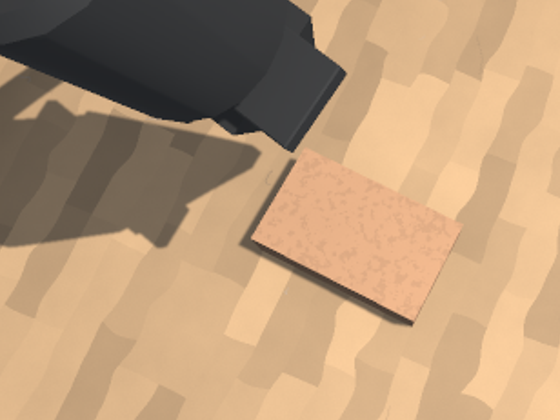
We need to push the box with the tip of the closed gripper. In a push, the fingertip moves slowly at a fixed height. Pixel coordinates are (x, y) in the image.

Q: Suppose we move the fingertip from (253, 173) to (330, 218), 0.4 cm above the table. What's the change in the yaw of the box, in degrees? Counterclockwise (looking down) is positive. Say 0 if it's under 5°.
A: 0
